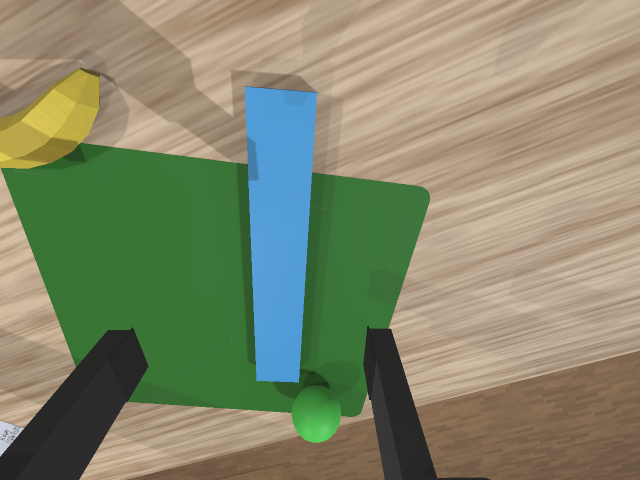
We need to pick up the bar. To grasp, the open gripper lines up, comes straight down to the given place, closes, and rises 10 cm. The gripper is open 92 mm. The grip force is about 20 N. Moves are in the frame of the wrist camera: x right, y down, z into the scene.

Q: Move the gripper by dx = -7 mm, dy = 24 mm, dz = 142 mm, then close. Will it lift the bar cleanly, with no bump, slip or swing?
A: Yes
